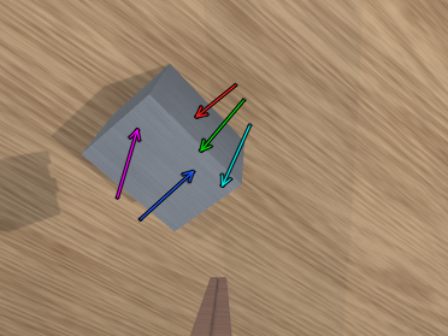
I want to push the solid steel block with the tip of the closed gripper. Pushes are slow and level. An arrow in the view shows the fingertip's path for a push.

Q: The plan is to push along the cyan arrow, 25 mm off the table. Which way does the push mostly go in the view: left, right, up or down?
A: down

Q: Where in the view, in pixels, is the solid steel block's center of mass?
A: (172, 146)

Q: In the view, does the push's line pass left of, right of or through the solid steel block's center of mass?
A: Right of it

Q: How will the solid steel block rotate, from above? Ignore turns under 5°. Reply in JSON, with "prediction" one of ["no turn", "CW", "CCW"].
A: {"prediction": "CW"}
